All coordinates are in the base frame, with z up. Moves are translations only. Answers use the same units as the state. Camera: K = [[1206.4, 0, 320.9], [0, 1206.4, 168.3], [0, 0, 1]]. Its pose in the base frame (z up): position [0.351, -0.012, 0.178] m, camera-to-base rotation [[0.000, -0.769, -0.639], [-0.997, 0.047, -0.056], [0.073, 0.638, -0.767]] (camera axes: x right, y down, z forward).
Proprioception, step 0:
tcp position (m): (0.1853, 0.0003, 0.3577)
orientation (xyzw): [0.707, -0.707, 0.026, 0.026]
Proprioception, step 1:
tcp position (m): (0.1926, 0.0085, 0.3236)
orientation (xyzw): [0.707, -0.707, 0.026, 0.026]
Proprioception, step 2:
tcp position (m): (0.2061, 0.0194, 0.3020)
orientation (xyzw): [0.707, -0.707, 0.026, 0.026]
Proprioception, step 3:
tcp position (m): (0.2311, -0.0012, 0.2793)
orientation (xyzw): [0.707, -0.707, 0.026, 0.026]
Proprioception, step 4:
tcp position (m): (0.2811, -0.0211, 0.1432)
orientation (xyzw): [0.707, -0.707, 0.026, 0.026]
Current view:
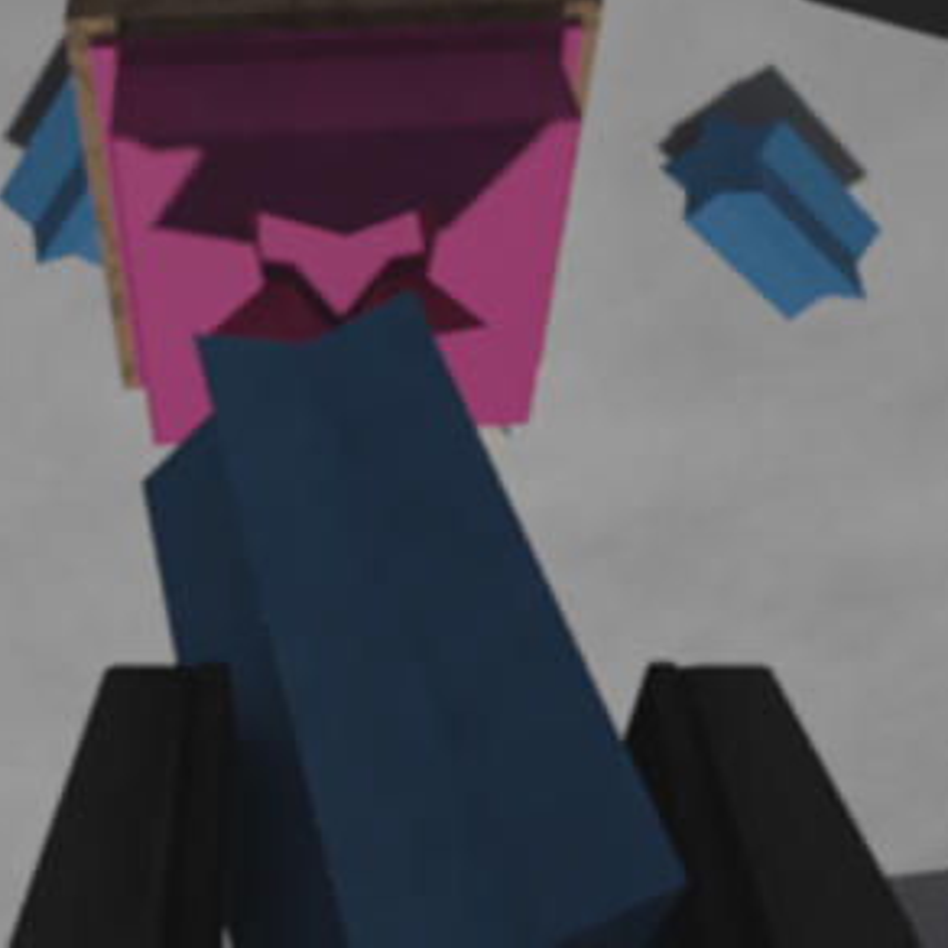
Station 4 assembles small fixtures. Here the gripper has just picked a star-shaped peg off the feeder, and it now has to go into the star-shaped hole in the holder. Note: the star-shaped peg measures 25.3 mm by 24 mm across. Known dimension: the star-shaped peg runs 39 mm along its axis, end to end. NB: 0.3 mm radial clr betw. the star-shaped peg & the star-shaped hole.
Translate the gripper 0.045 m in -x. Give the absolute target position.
(0.2361, -0.0211, 0.1432)

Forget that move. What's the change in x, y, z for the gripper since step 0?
(0.0958, -0.0214, -0.2145)

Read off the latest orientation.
[0.707, -0.707, 0.026, 0.026]

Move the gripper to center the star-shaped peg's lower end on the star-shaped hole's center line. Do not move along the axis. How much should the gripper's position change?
(-0.0066, -0.0046, 0.0000)
